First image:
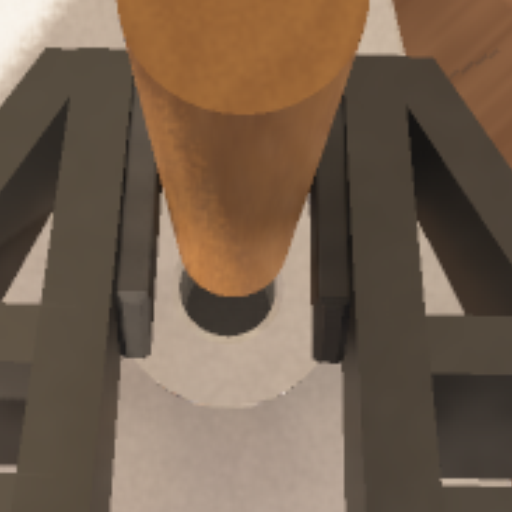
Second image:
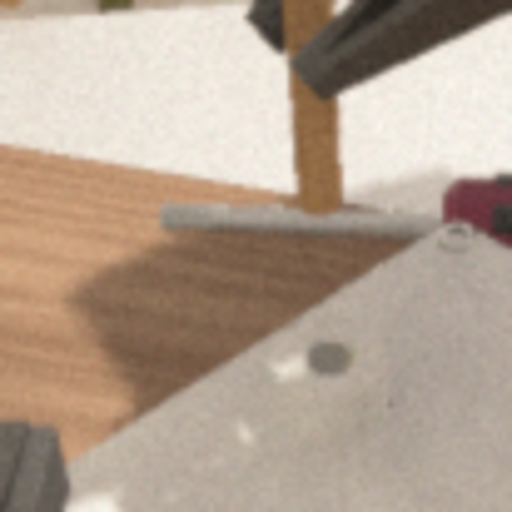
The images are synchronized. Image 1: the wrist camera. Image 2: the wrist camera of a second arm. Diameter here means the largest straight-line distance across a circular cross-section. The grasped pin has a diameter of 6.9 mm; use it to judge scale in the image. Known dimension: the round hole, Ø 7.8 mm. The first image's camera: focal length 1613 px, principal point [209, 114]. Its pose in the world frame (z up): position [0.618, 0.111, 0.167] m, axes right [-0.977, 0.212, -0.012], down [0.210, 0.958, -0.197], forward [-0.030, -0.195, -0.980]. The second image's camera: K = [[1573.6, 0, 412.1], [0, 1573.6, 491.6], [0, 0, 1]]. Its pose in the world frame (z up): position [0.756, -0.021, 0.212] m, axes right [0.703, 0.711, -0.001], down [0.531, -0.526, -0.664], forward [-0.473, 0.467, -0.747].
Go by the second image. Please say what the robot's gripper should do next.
It's lined up and straight, so guide it straight in.
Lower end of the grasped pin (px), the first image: [233, 241]
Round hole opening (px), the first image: [227, 287]
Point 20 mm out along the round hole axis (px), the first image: [227, 260]
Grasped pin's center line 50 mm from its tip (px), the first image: [240, 56]
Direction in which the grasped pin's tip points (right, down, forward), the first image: [0.01, 0.19, 0.98]
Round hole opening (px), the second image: [329, 355]
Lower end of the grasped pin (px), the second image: [319, 201]
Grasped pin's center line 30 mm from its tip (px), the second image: [310, 19]
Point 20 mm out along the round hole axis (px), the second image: [324, 259]
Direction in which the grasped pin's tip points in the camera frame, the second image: [0.00, 0.67, 0.75]
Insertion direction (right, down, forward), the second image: [0.00, 0.66, 0.75]
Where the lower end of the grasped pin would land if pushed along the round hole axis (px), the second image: [328, 354]
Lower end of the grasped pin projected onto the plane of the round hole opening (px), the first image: [232, 287]
